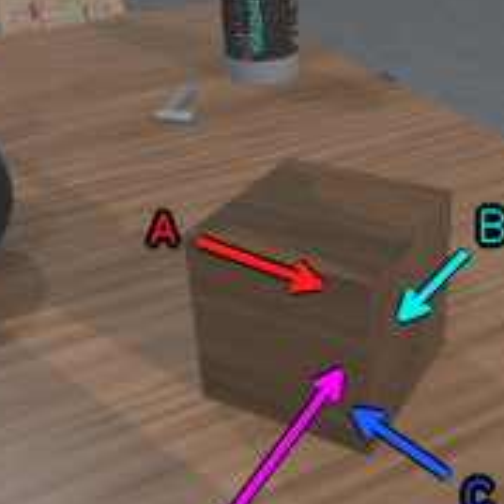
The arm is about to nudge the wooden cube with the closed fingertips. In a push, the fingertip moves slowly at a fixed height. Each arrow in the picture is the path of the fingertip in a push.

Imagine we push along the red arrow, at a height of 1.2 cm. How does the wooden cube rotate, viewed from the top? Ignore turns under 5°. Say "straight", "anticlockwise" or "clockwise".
clockwise
